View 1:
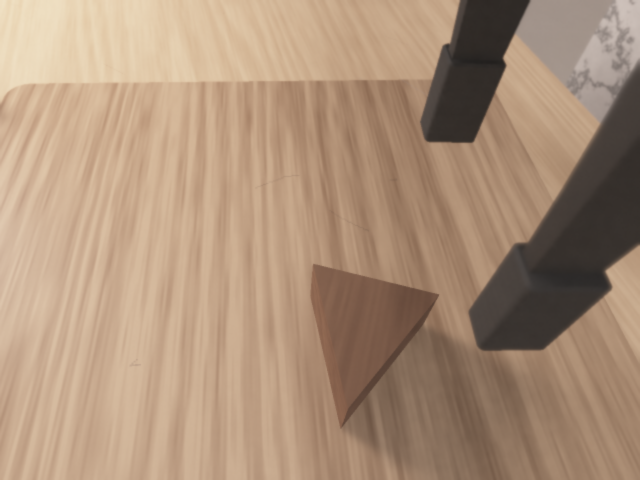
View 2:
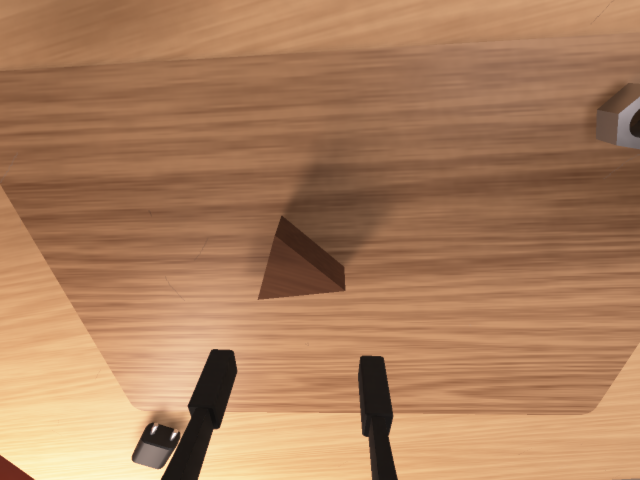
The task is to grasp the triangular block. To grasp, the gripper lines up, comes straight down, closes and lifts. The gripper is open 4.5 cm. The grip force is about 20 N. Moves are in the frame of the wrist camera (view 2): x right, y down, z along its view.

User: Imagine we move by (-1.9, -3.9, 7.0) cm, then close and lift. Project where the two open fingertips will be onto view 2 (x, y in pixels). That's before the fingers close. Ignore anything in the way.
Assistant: (235, 248) and (311, 250)

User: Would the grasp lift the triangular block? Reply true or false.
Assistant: false

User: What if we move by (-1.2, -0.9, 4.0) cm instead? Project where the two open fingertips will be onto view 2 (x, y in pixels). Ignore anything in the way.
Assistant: (233, 312) and (323, 315)

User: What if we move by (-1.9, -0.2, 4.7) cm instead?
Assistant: (223, 321) and (310, 325)
